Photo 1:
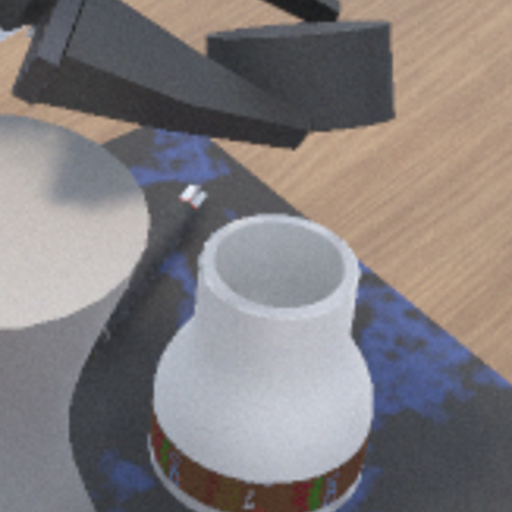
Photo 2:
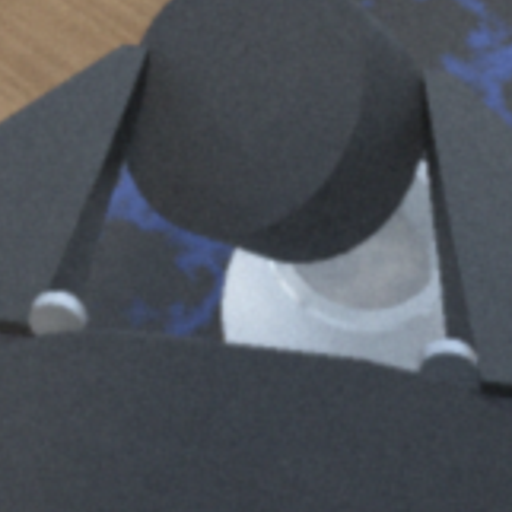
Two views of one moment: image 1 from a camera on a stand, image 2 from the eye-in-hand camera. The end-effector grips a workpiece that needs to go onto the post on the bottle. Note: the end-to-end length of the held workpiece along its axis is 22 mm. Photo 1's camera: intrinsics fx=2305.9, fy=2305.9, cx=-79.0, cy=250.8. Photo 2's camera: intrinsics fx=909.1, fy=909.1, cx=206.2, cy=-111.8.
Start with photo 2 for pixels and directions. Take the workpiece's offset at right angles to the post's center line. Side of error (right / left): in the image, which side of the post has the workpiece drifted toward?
Left
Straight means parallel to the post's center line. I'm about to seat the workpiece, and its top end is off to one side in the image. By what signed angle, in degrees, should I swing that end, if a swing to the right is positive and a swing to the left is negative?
28°
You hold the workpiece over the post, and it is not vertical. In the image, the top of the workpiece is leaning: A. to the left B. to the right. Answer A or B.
A
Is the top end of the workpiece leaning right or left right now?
Left
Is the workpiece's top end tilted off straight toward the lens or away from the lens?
Toward the lens, 17 degrees.
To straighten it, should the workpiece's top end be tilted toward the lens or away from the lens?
Away from the lens, 17 degrees.
